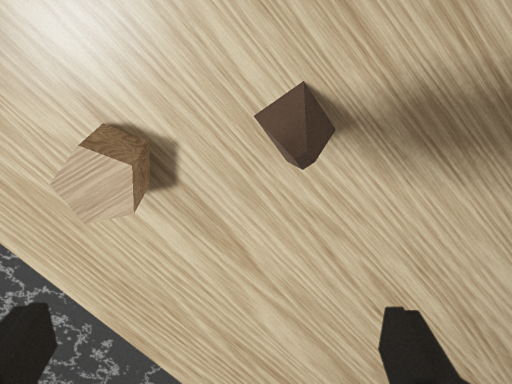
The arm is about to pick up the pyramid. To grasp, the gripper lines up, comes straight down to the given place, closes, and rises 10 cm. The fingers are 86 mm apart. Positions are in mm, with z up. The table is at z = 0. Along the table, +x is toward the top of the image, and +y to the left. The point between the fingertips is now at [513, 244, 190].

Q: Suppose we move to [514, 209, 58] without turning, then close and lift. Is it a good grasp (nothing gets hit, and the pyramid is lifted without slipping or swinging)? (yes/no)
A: yes
